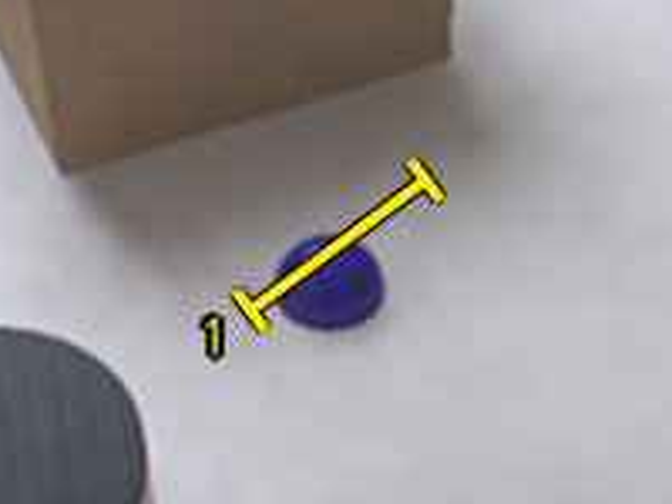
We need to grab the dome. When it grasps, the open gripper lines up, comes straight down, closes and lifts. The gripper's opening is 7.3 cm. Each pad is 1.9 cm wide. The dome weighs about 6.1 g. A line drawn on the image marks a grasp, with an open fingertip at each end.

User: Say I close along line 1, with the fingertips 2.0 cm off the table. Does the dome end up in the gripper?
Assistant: No
